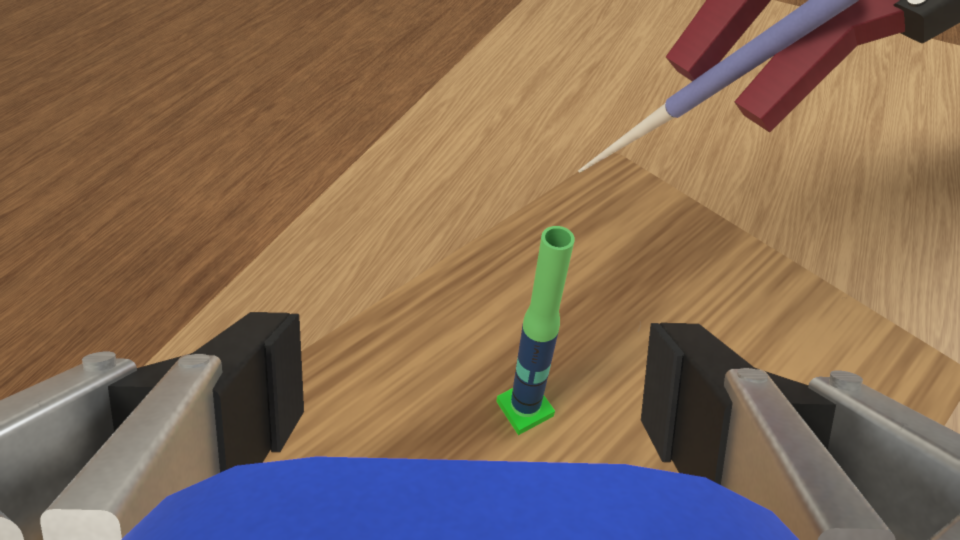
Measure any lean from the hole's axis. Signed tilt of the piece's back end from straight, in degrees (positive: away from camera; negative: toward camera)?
-13.0°

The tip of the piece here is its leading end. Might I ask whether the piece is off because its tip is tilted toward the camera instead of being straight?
No

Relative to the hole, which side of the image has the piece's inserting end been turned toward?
Left

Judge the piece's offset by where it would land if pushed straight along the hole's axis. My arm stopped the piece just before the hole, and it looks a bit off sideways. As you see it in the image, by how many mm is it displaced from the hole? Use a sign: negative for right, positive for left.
-3 mm

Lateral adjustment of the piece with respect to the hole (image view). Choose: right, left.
Left

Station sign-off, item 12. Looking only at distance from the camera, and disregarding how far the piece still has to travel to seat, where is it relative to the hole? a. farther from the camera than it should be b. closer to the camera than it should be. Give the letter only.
a

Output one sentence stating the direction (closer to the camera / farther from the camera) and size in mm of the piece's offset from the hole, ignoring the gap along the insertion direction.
The piece is 3 mm farther from the camera.

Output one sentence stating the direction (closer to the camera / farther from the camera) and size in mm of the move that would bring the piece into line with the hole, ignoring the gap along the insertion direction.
Move it 3 mm closer to the camera.
